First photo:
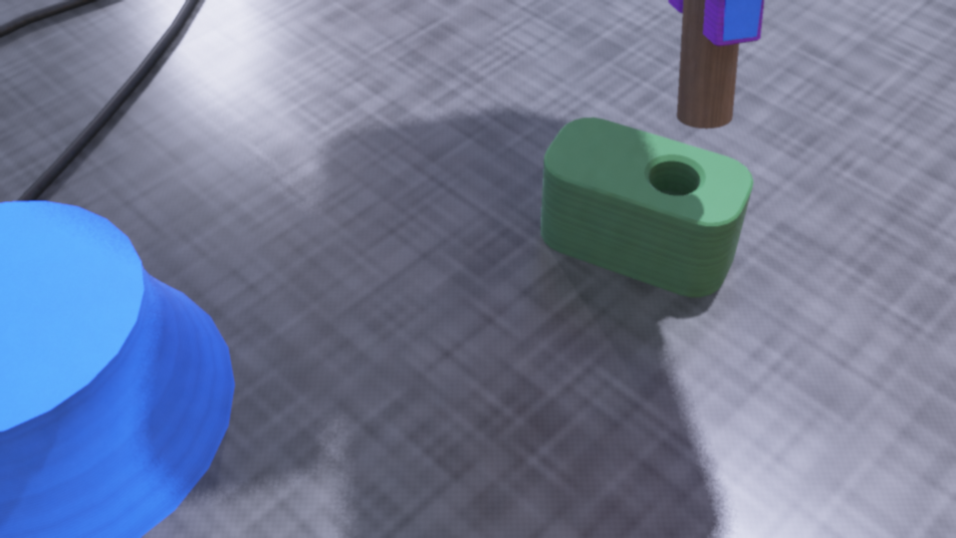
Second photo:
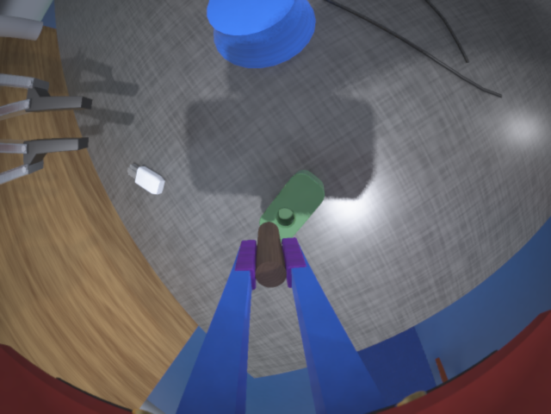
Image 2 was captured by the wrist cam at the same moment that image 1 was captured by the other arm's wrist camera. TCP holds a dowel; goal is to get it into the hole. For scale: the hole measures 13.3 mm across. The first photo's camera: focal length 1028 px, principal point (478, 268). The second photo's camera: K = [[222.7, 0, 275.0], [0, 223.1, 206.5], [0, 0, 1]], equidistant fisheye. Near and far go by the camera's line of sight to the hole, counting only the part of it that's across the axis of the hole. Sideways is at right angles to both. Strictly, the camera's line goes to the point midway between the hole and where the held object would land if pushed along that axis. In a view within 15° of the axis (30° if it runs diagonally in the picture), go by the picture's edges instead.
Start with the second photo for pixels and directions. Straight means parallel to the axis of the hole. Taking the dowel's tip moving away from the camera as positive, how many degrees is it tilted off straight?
7°

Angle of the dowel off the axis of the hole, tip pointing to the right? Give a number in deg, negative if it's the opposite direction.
-12

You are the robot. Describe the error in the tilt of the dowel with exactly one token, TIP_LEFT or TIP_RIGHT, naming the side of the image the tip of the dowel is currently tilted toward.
TIP_LEFT

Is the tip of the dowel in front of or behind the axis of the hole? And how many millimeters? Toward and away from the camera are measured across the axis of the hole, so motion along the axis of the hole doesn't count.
4.7 mm behind

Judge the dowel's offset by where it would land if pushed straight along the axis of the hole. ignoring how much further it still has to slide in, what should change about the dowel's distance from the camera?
make it closer
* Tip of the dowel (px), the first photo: (704, 116)
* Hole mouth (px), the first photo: (675, 174)
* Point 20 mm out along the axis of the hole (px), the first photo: (686, 113)
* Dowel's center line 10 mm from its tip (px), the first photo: (707, 76)
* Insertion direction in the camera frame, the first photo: [0.01, 0.67, 0.74]
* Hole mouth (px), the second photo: (284, 217)
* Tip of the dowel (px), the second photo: (268, 231)
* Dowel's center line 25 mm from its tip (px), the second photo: (269, 248)
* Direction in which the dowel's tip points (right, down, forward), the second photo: [-0.05, -0.25, 0.97]
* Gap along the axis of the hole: 24.0 mm
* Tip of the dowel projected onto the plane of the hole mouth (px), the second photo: (276, 219)
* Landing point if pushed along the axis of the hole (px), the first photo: (689, 190)
